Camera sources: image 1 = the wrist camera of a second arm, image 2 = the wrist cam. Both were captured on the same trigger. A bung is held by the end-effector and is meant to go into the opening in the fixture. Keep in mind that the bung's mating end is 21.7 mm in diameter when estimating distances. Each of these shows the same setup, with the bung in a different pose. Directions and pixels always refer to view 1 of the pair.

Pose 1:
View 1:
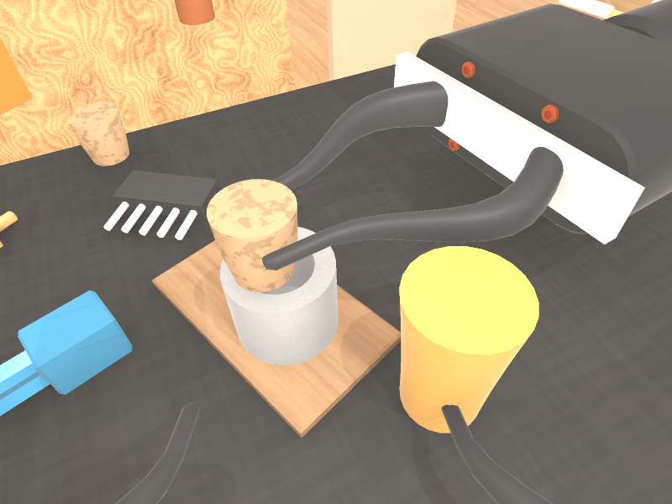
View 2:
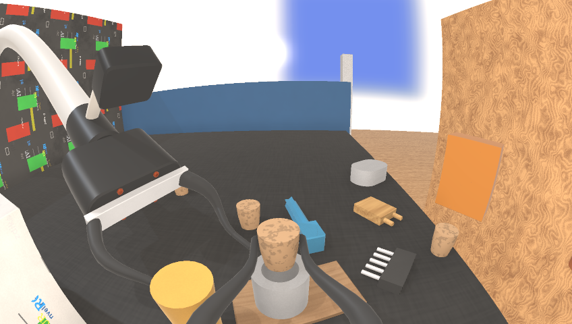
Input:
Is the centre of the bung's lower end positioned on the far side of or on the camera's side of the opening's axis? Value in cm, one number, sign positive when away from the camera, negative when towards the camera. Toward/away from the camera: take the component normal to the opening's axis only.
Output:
-0.2

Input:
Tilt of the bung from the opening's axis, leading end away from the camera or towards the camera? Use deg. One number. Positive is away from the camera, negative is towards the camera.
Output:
0

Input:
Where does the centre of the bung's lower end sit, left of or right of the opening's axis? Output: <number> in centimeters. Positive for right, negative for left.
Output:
-0.4
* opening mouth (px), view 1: (278, 265)

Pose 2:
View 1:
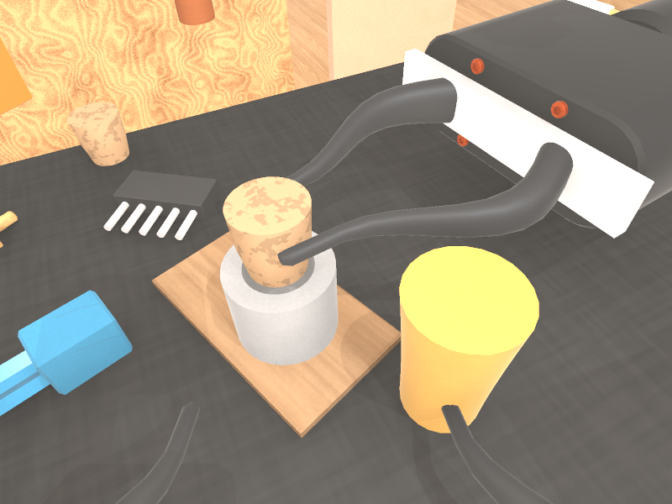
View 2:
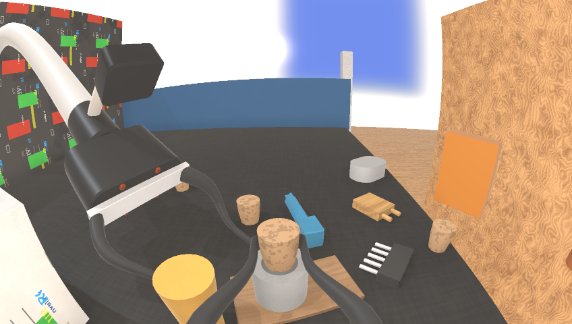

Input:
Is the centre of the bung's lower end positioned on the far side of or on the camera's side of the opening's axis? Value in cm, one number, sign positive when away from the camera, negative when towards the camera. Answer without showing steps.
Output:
0.0

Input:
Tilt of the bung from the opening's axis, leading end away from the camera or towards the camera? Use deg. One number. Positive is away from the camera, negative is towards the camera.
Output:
0

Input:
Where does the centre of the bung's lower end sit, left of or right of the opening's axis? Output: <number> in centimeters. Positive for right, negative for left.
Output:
0.0
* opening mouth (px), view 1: (278, 265)

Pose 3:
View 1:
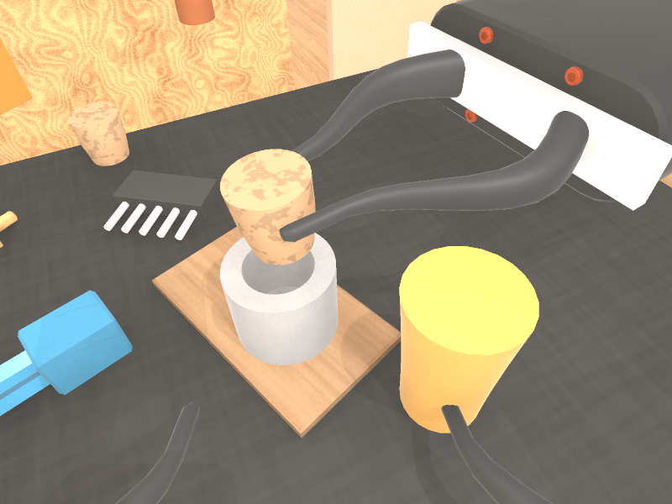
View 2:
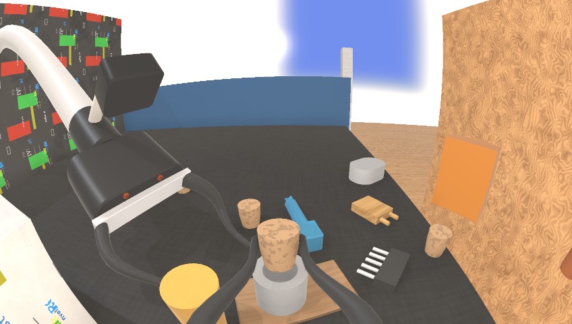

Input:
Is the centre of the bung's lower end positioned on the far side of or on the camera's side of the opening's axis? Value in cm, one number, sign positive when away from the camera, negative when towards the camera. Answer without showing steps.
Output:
+0.1

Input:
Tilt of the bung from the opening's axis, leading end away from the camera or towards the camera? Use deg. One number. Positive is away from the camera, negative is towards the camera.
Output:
+2

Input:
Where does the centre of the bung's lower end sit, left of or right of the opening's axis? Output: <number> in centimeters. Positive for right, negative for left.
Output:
+0.3
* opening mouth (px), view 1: (278, 265)

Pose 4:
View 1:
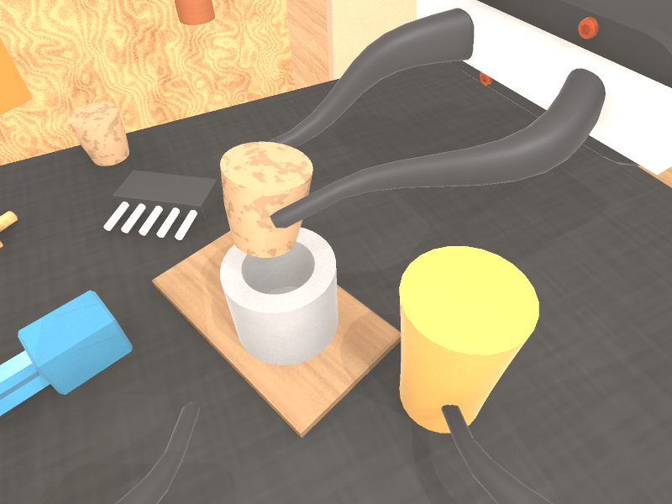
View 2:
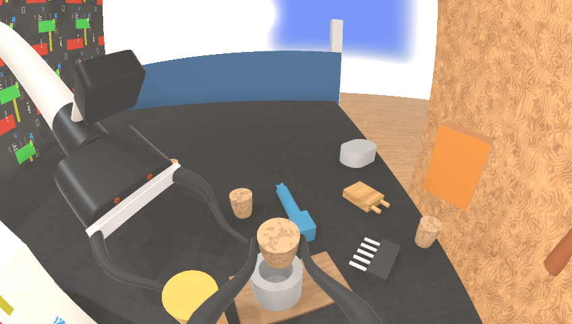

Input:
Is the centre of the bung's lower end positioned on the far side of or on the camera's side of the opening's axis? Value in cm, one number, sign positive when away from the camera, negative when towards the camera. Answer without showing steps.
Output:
+0.2

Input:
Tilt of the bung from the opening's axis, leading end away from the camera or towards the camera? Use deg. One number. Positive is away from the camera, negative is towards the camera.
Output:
-3

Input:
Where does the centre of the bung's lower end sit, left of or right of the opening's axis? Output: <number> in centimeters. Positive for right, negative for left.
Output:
-0.2
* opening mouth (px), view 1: (278, 265)

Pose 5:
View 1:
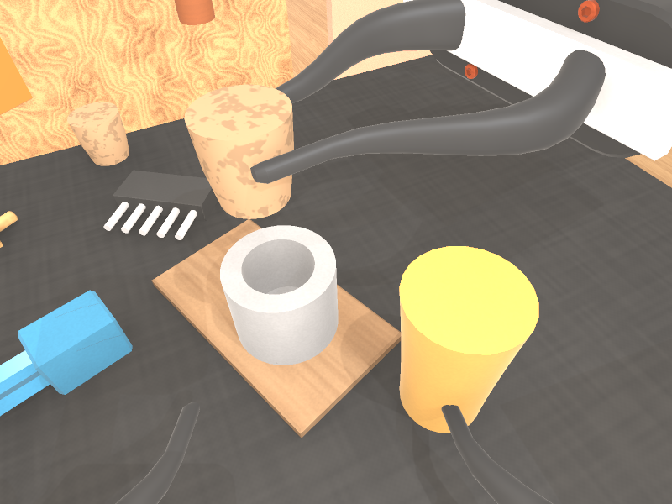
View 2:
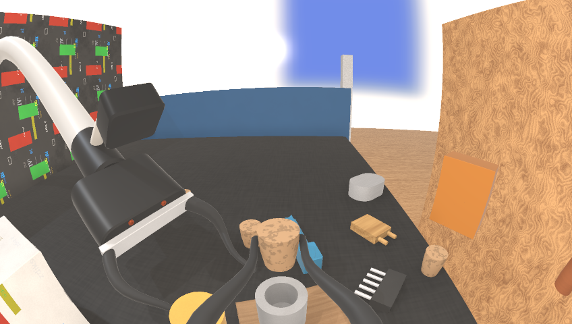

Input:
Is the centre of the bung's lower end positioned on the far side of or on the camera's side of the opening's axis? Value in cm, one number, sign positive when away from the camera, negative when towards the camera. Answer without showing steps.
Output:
-0.1

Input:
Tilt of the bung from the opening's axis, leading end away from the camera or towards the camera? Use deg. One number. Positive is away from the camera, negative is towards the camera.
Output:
0

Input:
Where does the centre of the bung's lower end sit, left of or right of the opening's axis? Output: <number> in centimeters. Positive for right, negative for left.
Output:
-0.3
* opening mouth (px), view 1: (278, 265)
